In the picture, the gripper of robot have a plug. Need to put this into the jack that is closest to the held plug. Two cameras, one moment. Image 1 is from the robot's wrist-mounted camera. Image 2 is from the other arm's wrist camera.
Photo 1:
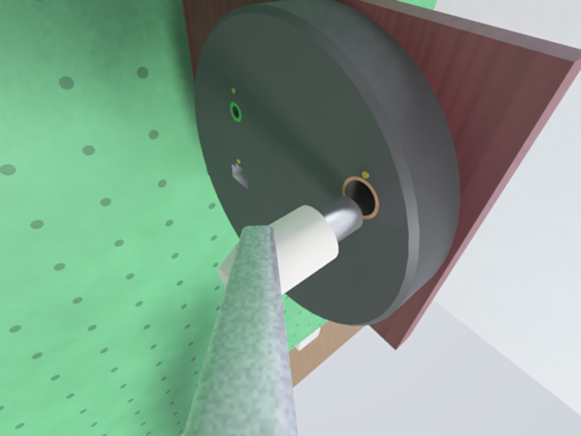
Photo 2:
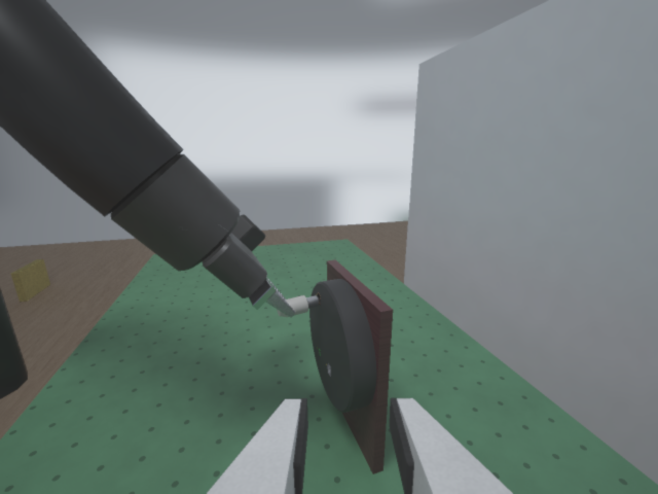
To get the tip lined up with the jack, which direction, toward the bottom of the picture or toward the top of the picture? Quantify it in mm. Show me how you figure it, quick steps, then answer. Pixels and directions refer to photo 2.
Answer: Tip at (318, 300), jack at (318, 298)
Gap along the axis ≈ 2.0 mm
Pushed straight in, it lands at (320, 300)
Its miss has a component of 1.5 px toward the bottom of the picture
Scale that way ≈ 0.99 px/mm
Offset = 1.5 / 0.99 = 1.5 mm
So: 1.5 mm up
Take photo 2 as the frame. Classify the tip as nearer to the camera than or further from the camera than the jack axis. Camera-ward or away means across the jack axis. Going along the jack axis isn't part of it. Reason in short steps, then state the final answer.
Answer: Photo 2: tip at (318, 300), jack at (318, 298)
Photo 1: tip at (353, 209), jack at (359, 198)
Let g be the gap along the axis, d the offset away from photo 2's camera, and s the offset downward in photo 2
s ≈ 1.5 mm
In photo 2 it looks 1.1 mm out along the axis: 0.96 g + 0.27 d = 1.1
In photo 1 it looks 1.9 mm across the axis (down is positive): -0.87 d - 0.49 s = 1.9
Solving: g = 2.0 mm, d = -3.0 mm
So: nearer
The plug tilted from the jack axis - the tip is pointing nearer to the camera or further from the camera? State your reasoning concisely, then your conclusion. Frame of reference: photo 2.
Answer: If it were straight, the plug would be seen about 75° from end-on
It's seen about 71° from end-on
Its rear end leans 75 - 71 = 4° nearer to the camera, so its tip points further from the camera
So: further
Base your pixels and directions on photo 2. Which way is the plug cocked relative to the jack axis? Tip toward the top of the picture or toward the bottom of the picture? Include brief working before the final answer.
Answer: Tip at (318, 300)
30 mm back along its center line: (290, 307)
If it were straight, that would be at (289, 305)
The difference has a component of 2.5 px toward the bottom of the picture
At about 1.03 px/mm, that's 2.5 / 1.03 = 2.4 mm
Its rear end leans asin(2.4 / 30) = 5° that way, so its tip points toward the top of the picture
So: up
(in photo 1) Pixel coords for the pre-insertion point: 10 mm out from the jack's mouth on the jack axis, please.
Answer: (335, 212)
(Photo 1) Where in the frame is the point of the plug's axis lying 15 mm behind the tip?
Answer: (314, 234)
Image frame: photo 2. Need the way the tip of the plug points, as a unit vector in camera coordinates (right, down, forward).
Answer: [0.91, -0.17, 0.39]
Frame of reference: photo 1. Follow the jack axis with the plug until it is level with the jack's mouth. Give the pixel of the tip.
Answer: (357, 207)
